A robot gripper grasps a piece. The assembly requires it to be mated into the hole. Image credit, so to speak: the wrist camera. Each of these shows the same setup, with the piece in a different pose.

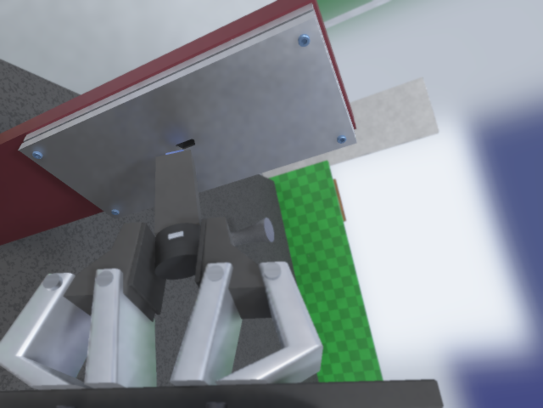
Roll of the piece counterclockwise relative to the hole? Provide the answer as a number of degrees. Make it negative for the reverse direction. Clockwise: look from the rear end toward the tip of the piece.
-19
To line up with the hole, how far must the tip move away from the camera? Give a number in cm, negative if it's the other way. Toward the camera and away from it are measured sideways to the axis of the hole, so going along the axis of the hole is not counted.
-0.36

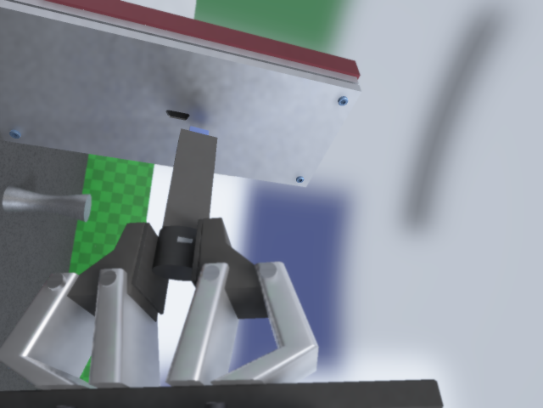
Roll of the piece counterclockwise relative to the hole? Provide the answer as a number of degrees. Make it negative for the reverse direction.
-3
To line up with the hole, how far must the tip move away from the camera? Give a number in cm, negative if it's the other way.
-0.39
